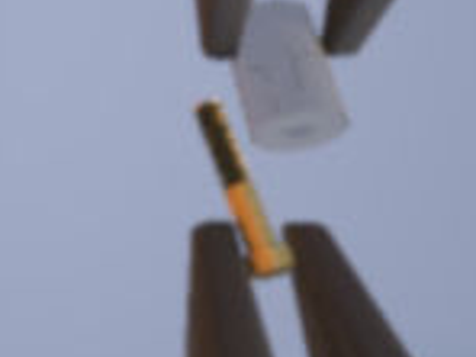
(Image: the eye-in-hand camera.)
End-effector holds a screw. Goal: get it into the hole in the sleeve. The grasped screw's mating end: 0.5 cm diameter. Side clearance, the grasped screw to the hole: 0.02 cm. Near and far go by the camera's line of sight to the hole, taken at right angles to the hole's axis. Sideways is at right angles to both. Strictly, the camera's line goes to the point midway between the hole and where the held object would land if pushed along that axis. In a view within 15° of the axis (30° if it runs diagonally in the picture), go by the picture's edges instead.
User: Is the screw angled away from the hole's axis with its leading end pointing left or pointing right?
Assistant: left
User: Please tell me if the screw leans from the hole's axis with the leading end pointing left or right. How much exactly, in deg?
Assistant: left, 7°
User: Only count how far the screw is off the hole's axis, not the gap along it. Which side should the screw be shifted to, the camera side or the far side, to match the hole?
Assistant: The far side, 19 mm.
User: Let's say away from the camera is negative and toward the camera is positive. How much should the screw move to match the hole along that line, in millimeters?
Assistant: -19 mm
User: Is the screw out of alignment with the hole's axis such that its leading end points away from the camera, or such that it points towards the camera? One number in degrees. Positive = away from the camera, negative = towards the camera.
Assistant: -9
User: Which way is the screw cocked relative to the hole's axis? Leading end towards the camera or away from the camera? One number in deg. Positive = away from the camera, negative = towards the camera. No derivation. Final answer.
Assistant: -9
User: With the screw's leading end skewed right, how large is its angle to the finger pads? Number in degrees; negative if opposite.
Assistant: -12
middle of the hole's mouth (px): [299, 132]
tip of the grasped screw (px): [206, 105]
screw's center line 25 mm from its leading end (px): [266, 258]
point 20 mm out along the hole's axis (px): [334, 243]
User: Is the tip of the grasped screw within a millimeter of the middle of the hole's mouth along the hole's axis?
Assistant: yes
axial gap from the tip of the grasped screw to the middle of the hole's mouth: 1 mm
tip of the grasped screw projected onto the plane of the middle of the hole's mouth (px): [205, 101]
